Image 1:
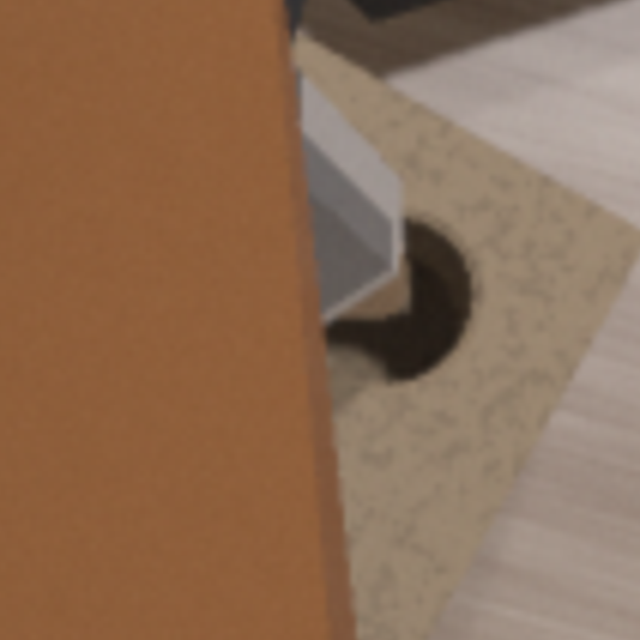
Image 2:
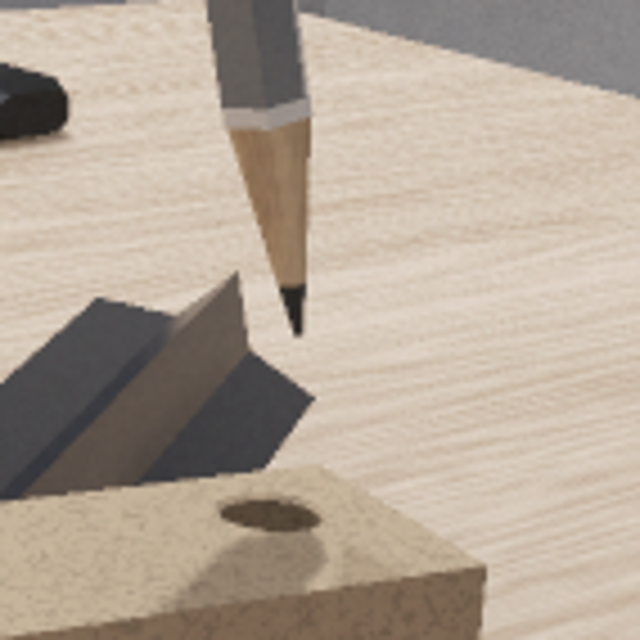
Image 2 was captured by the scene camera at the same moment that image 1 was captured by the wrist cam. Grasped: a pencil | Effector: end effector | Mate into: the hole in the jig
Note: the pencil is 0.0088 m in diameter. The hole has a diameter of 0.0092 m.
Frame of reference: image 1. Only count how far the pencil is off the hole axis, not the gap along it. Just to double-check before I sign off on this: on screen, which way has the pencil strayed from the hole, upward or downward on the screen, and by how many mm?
Downward, 1.2 mm
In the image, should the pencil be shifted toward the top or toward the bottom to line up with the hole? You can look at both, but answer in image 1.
Toward the top
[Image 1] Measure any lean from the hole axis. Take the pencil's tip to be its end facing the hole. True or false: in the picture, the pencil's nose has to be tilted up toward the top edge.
True
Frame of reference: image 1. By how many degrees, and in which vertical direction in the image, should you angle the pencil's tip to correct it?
6° up
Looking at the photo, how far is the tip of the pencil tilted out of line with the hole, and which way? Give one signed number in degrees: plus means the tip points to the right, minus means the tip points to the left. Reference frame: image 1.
12°
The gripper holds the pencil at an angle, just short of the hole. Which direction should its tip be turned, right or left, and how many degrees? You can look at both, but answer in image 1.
Left, 12 degrees
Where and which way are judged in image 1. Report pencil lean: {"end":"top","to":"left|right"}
{"end":"top","to":"left"}
